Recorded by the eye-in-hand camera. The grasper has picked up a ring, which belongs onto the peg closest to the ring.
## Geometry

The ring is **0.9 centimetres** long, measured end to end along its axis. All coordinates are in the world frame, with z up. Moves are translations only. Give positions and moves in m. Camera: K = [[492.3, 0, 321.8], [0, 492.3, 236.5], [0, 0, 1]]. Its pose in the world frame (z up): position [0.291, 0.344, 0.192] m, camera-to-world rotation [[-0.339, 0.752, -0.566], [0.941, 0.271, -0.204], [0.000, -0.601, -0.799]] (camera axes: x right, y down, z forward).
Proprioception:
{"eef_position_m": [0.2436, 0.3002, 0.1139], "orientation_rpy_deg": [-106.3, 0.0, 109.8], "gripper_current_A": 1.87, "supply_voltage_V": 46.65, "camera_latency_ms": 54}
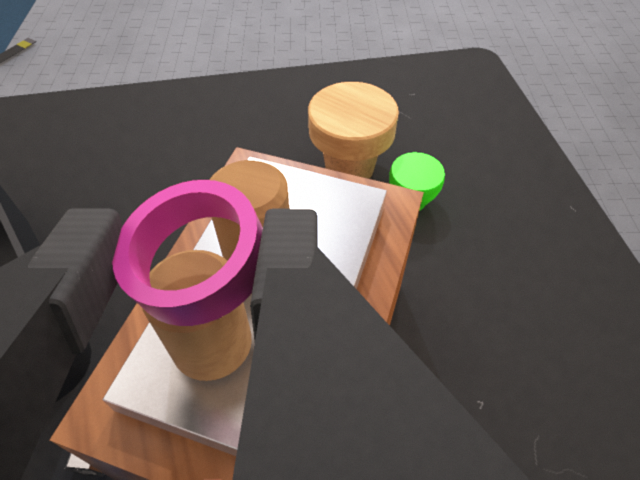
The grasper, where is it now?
[0.2436, 0.3002, 0.1139]
